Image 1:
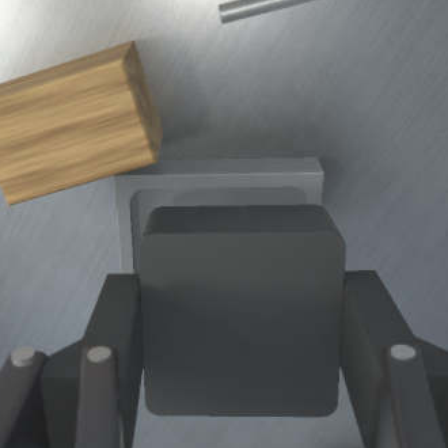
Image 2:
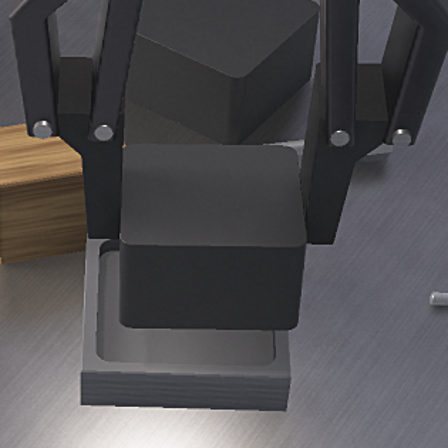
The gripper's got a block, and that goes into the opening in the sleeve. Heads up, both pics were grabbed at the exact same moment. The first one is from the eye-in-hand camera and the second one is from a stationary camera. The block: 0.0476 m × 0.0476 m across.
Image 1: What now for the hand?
Swing the block's back end 7.4° away from the camera, pivoting on its leading end. Move the block 5.1 mm left and 1.6 mm towards the camera. Then guide it straight in.
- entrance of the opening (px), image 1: [218, 268]
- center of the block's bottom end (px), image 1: [237, 290]
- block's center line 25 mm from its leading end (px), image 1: [240, 325]
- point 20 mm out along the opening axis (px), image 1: [219, 301]
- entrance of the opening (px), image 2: [185, 300]
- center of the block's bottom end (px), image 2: [206, 276]
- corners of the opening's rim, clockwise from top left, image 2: [99, 238], [270, 242], [276, 366], [95, 361]
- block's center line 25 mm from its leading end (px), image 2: [210, 199]
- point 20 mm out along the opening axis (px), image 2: [189, 247]
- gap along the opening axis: 10.8 mm
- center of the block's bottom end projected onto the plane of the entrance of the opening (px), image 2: [203, 304]
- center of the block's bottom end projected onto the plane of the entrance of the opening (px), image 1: [236, 272]
